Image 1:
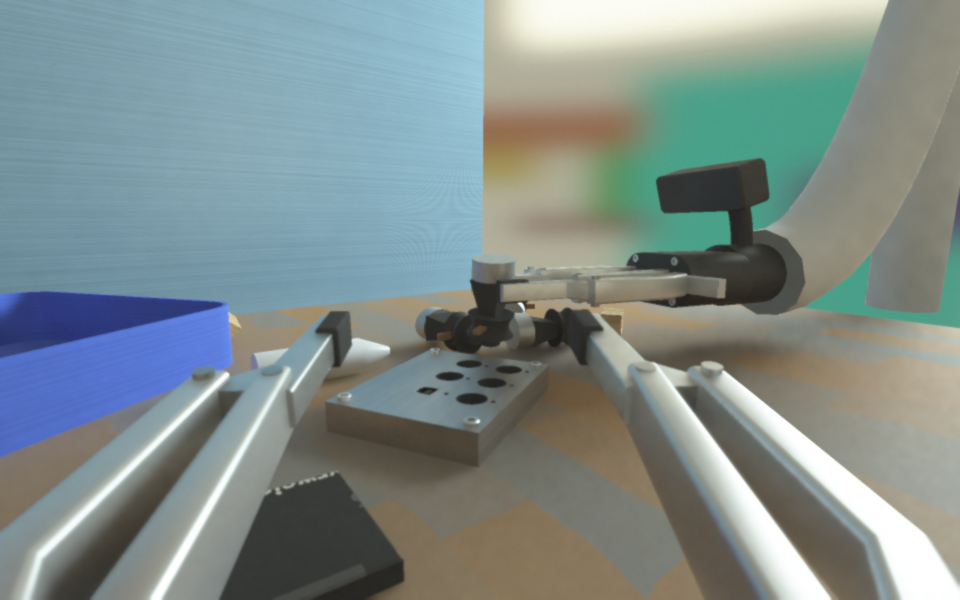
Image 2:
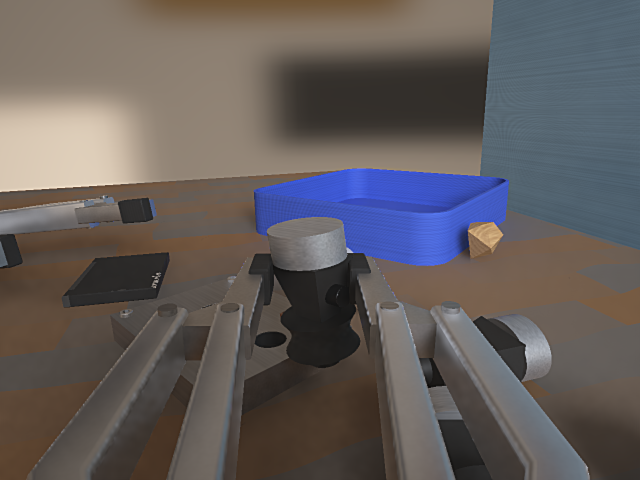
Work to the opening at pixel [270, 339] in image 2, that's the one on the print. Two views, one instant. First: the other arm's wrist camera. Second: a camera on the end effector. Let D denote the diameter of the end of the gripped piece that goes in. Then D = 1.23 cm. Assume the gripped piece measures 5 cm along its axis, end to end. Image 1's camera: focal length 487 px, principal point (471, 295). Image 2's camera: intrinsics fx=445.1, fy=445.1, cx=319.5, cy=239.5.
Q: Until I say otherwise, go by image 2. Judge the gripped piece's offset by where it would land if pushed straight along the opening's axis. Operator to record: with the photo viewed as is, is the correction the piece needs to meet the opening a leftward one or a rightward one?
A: Leftward

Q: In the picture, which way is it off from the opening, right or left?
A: right

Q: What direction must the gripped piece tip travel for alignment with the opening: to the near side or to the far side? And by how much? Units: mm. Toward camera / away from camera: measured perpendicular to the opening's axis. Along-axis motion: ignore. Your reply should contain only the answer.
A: Far side, 23 mm

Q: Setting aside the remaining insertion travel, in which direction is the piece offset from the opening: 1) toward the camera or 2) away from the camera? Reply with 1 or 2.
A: 1

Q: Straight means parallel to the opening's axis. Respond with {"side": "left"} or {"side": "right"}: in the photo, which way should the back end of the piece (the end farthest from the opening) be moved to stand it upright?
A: {"side": "right"}

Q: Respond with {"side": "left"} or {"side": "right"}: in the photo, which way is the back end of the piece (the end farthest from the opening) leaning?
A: {"side": "left"}
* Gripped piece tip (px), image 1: (489, 343)
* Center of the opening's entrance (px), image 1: (469, 363)
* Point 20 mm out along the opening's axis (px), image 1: (469, 326)
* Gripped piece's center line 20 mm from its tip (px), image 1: (491, 310)
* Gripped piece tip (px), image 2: (325, 358)
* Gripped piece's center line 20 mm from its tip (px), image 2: (317, 308)
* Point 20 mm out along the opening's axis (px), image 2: (267, 294)
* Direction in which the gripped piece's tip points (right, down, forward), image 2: [0.14, 0.95, 0.28]
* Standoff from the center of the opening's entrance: 3 mm
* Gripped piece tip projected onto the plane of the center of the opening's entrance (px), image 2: (325, 366)
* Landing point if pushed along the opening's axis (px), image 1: (489, 349)

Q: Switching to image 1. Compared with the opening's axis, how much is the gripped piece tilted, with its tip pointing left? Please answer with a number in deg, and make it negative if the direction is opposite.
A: 2
